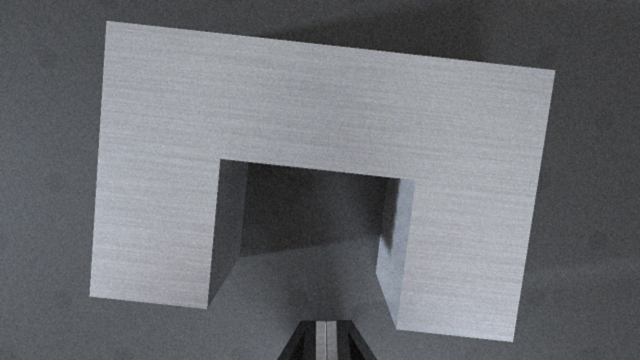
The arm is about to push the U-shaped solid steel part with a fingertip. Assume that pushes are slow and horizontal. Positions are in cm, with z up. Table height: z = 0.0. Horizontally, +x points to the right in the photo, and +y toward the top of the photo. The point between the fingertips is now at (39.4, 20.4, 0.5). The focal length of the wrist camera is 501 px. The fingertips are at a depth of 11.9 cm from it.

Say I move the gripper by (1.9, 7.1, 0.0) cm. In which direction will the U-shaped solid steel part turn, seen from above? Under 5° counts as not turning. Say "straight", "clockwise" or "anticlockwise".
anticlockwise
